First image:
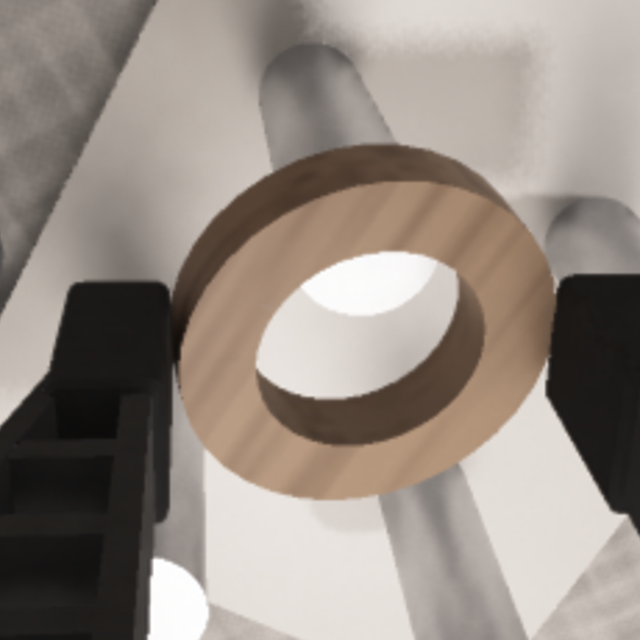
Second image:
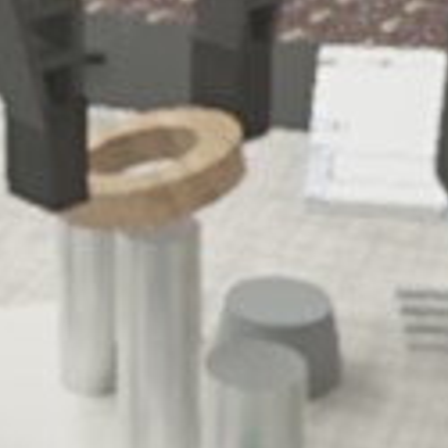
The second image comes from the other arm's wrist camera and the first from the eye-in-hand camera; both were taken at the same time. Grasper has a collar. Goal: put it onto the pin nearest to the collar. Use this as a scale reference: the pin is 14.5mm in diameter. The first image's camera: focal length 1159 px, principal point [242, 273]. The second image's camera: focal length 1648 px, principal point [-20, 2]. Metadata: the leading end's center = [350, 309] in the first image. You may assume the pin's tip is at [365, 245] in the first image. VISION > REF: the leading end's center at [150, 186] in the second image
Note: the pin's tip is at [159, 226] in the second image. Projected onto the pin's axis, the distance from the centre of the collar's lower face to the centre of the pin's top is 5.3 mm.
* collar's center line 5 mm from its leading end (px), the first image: [365, 341]
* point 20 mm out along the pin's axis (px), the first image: [399, 340]
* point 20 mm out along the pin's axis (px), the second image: [159, 115]
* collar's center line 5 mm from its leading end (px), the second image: [143, 160]
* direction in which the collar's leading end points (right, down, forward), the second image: [0.26, 0.93, 0.25]
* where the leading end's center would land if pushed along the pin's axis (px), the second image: [150, 215]
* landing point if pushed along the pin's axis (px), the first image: [343, 286]
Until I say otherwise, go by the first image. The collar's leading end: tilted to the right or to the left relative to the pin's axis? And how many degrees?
left, 5 deg
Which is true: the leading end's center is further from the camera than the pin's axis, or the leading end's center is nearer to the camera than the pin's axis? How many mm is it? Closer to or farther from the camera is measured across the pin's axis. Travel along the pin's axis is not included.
further, 3.3 mm
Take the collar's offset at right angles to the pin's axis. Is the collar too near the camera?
No
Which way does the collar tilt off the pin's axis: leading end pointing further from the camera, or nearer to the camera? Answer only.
nearer
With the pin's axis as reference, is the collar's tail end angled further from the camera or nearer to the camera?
further
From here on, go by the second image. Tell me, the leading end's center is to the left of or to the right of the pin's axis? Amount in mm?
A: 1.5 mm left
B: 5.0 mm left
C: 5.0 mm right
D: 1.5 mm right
A
